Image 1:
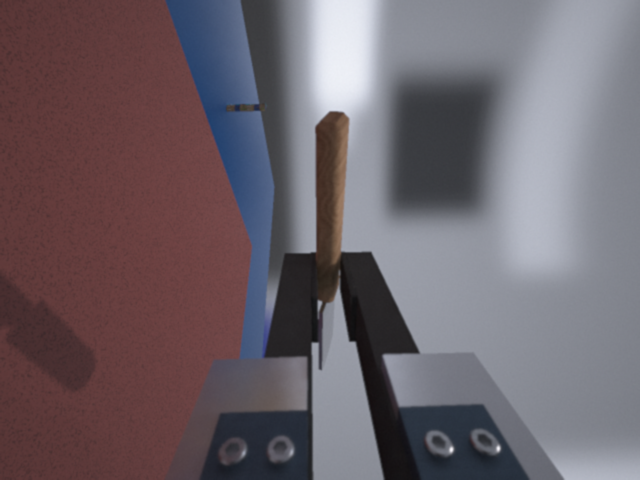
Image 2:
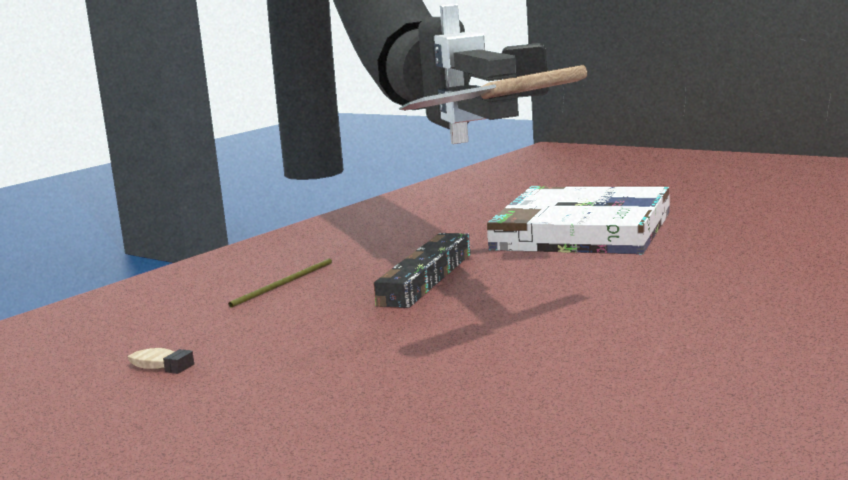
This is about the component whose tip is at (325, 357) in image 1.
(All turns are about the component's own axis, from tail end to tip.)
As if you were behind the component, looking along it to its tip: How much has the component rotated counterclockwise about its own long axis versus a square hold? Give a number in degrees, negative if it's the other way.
-19
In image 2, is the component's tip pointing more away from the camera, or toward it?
Toward
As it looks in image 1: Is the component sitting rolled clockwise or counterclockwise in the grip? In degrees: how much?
Clockwise, 19 degrees
